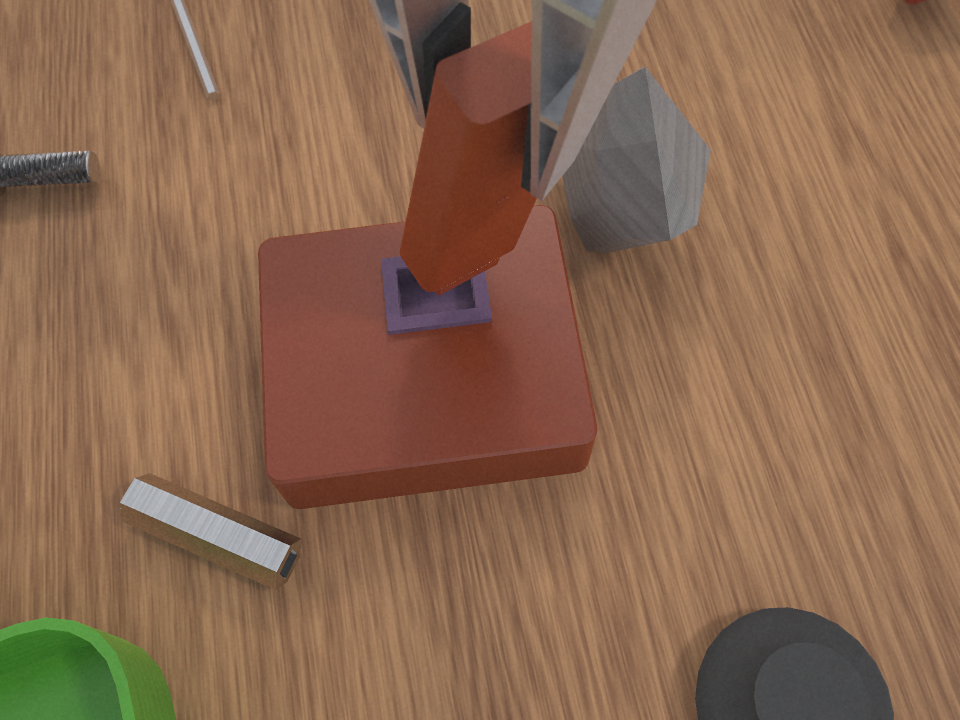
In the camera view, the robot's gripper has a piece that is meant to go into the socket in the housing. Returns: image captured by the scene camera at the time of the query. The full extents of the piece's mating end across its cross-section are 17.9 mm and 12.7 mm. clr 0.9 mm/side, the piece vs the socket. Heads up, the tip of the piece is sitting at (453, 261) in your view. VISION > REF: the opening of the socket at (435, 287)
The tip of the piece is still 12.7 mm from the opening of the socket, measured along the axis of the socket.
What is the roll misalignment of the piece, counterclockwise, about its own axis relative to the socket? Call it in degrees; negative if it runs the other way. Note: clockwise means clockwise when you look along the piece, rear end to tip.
+27
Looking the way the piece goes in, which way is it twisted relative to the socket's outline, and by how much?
Counterclockwise, 27°
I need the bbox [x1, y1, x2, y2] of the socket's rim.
[396, 260, 475, 316]
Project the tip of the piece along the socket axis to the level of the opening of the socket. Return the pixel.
(456, 286)
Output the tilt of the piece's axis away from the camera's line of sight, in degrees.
28
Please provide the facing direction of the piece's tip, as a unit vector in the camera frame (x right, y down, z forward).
[-0.17, 0.35, 0.92]
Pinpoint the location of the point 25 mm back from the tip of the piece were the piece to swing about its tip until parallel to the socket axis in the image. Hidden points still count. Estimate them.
(448, 204)
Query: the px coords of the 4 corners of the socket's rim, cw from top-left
(396, 269), (468, 260), (475, 307), (401, 316)
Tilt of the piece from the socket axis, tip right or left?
Left
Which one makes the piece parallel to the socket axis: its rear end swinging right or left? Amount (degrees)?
11 degrees left
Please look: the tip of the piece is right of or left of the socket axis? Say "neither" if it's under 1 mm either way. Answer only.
Right
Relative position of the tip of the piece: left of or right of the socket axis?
Right
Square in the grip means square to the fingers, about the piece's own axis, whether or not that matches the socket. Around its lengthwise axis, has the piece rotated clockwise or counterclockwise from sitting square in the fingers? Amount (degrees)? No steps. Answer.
20 degrees clockwise
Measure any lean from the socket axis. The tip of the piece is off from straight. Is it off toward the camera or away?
away
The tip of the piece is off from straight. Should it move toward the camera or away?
toward
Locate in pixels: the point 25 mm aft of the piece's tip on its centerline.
(470, 212)
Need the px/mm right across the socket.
3.8
